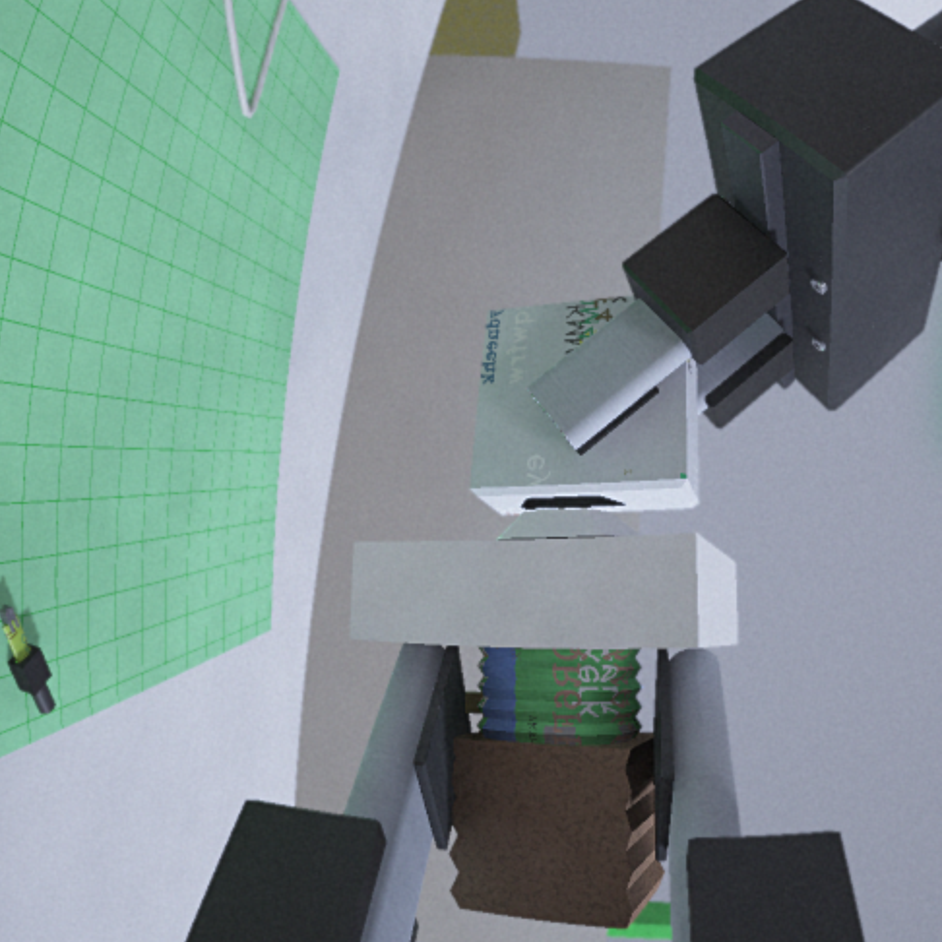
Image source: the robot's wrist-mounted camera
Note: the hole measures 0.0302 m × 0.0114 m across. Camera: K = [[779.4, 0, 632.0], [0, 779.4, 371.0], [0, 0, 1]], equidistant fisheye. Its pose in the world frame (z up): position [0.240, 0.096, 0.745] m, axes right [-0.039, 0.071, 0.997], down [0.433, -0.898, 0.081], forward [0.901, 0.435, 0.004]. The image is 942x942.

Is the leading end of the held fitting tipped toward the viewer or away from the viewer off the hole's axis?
Toward
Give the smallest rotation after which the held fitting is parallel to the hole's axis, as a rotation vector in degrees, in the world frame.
[2, 0, -6]
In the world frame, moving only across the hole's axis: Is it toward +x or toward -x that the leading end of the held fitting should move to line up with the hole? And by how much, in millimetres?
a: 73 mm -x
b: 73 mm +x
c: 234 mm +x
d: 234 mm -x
b
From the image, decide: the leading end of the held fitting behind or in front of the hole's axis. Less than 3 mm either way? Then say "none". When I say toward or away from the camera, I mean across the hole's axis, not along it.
In front
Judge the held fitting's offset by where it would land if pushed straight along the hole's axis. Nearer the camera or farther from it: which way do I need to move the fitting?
Farther from it.
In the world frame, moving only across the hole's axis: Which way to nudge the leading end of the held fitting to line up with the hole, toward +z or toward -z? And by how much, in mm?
-z, 2 mm
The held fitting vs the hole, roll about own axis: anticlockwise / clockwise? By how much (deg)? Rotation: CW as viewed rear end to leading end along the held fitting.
Anticlockwise, 2 degrees
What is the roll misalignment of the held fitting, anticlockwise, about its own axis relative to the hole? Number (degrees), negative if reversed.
2
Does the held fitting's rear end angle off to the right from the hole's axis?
Yes
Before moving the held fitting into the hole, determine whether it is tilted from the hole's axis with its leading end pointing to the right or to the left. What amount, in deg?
Left, 2 degrees
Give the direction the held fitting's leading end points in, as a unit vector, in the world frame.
[-0.10, 0.99, -0.08]
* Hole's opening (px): (568, 502)
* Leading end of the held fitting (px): (560, 512)
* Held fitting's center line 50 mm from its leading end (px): (560, 802)
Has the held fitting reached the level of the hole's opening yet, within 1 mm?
No
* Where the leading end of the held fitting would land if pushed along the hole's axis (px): (566, 391)
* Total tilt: 6 degrees
